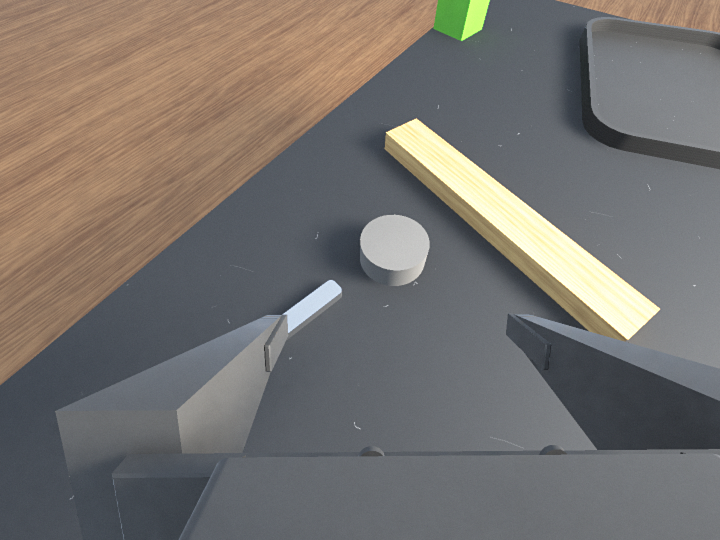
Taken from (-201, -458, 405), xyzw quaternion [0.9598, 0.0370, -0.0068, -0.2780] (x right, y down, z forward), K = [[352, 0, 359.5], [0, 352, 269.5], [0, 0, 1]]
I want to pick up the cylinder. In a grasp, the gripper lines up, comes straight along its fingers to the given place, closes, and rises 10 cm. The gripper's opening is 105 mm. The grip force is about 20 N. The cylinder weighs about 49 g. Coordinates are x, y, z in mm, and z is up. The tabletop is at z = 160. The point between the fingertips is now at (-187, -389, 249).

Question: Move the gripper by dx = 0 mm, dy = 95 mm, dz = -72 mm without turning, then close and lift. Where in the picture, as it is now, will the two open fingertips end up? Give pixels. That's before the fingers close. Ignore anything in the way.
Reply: (325, 251) and (457, 251)

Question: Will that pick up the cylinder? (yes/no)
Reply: yes

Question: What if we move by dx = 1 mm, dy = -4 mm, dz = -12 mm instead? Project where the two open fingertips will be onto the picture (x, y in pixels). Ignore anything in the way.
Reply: (293, 341) and (501, 340)

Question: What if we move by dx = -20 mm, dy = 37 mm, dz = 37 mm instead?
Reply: (244, 212) and (478, 212)

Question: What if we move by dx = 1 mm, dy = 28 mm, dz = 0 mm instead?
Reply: (300, 274) and (501, 274)

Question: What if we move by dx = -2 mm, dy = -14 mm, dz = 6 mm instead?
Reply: (274, 349) and (510, 348)
